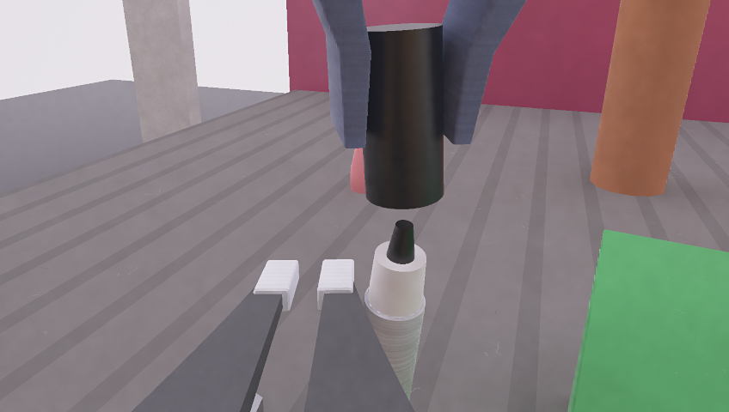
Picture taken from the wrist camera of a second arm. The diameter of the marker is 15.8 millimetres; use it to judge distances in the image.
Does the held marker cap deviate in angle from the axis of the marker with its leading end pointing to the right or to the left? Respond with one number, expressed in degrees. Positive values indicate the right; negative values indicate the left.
9
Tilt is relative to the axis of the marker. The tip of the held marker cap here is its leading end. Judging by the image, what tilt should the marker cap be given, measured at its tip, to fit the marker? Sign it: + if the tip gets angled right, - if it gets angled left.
-9°
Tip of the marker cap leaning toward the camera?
Yes
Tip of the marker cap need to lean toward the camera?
No
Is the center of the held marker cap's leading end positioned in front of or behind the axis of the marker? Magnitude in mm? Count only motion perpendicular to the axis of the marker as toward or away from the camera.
Behind, 4.5 mm
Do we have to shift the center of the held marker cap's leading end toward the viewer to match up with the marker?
Yes
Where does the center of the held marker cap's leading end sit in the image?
(404, 194)
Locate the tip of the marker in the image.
(404, 224)
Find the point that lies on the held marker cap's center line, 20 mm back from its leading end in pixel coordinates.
(401, 120)
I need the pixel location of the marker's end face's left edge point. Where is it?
(395, 223)
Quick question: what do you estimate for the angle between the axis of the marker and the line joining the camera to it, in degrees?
57°
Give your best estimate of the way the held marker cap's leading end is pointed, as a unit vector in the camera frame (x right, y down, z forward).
[0.06, 0.92, 0.37]
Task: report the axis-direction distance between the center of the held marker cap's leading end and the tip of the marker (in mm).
6.5 mm
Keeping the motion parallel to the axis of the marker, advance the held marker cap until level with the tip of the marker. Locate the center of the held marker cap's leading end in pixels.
(402, 215)
